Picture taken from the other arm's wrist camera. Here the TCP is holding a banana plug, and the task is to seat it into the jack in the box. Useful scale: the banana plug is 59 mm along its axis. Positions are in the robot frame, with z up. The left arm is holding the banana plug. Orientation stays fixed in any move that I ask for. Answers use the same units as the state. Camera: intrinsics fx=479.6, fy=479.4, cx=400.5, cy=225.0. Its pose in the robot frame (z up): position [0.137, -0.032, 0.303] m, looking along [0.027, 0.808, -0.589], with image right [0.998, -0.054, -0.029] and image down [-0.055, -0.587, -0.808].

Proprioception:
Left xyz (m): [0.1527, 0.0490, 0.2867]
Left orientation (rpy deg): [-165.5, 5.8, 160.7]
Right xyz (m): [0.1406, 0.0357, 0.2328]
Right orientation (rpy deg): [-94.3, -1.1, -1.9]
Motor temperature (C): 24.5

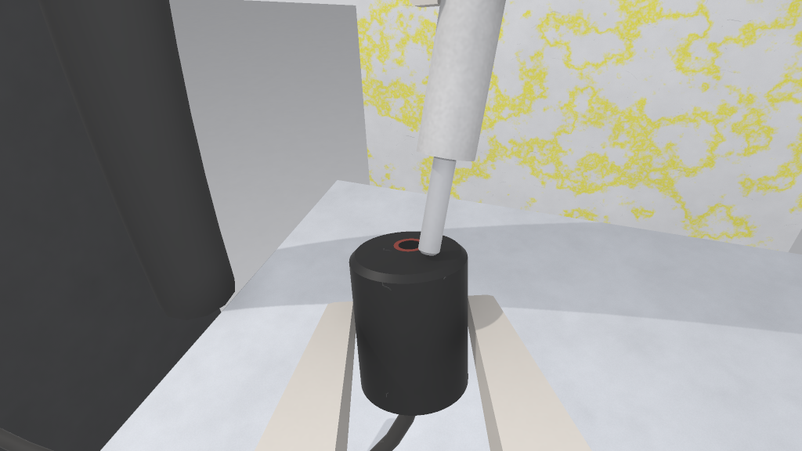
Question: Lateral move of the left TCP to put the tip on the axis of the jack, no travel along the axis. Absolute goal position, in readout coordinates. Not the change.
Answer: [0.1497, 0.0550, 0.2850]
